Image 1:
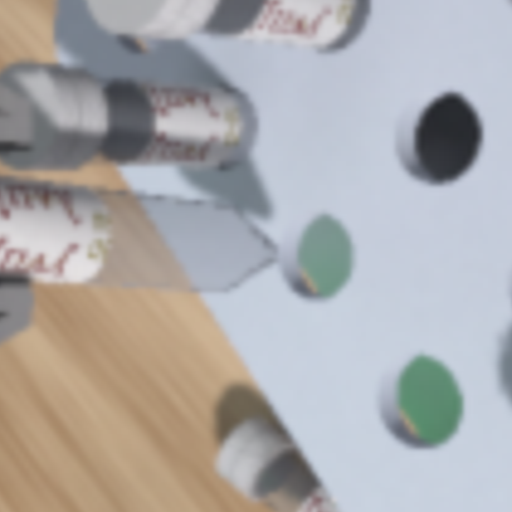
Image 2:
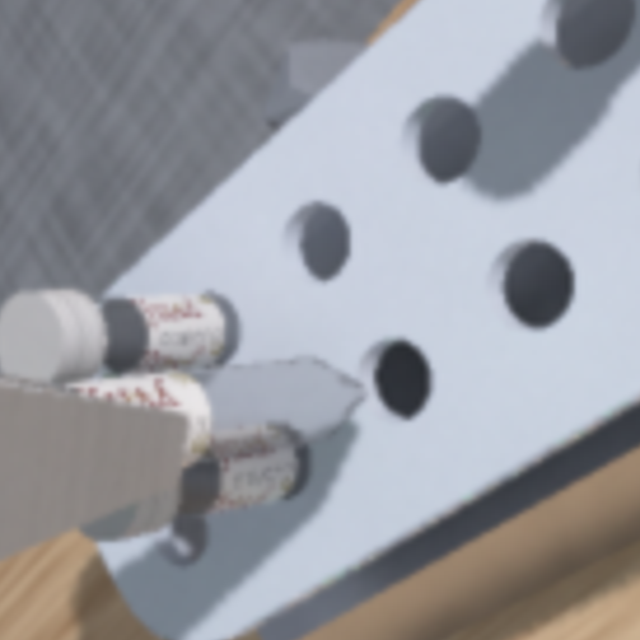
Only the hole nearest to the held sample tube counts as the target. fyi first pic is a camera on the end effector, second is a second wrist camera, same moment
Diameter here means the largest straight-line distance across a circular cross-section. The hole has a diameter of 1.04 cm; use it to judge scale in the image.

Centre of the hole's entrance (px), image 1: x=315, y=256
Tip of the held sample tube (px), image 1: x=270, y=253
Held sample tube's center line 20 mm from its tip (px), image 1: x=147, y=241
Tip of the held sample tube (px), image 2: x=358, y=392
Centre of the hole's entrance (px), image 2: x=393, y=380
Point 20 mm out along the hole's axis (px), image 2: x=298, y=391
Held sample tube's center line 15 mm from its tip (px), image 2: x=274, y=404
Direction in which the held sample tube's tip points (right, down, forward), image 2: [0.78, -0.10, 0.62]
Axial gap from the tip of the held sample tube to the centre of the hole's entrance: 6.9 mm
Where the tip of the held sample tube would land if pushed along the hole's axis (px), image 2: x=390, y=389
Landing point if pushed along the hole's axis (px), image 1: x=306, y=252

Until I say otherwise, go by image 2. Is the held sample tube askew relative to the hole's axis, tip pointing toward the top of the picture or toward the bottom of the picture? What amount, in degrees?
1° up

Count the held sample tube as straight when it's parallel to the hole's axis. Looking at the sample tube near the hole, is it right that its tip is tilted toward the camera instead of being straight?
Yes

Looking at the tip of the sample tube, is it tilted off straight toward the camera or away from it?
Toward

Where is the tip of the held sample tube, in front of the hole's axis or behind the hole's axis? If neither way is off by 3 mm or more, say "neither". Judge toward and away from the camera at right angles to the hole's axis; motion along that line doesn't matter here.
neither

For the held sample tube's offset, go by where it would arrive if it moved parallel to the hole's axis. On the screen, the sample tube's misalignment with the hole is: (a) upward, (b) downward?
(b) downward
